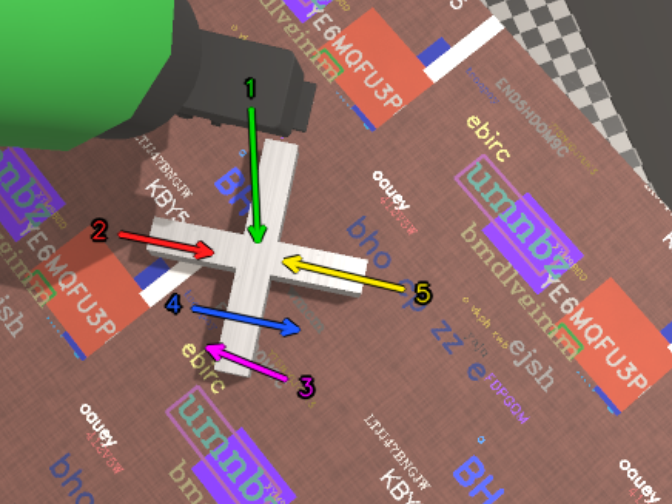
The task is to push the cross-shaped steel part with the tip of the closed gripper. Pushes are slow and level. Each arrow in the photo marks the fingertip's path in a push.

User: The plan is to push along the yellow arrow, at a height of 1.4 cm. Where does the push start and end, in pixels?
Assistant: From (402, 289) to (285, 261)

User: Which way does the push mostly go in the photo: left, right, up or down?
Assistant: left

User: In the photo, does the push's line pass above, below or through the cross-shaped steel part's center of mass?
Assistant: Through it

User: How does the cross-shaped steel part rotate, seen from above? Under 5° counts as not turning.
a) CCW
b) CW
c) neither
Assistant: c
